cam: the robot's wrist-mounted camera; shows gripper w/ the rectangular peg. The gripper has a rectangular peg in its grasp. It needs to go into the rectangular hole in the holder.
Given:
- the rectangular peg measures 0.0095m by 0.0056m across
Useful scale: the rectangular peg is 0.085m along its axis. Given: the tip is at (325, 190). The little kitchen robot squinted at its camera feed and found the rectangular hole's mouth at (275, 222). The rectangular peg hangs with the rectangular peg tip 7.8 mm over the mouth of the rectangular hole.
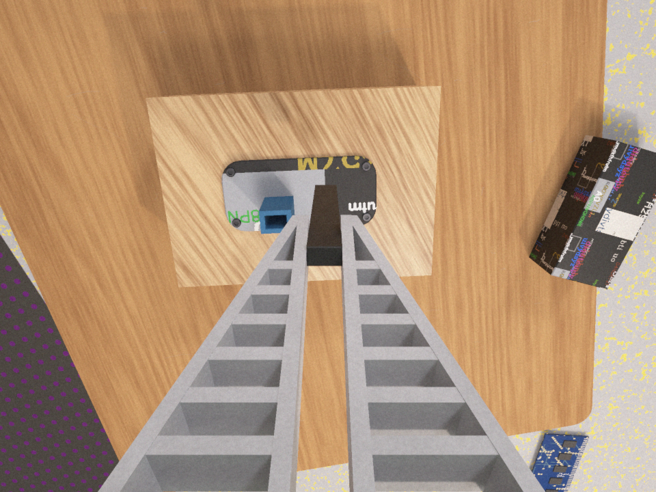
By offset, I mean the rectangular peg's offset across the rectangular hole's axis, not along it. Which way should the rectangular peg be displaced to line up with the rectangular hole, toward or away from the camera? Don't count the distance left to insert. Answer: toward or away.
away
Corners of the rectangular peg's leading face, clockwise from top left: (315, 184), (336, 184), (336, 197), (315, 197)
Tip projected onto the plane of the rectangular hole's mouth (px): (325, 187)
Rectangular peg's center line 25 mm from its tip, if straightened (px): (327, 205)

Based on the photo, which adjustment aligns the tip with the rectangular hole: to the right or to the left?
Left

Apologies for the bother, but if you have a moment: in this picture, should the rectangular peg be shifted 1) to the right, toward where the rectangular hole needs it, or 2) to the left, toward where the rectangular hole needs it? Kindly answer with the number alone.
2

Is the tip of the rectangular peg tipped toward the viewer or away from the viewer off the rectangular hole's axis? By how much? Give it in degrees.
1.3° away

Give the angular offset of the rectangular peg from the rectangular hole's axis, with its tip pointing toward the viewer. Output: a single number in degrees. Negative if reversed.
-1.3

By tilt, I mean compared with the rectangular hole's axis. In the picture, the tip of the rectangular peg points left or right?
right

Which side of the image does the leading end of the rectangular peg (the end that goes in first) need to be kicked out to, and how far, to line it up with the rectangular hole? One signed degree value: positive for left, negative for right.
2.0°
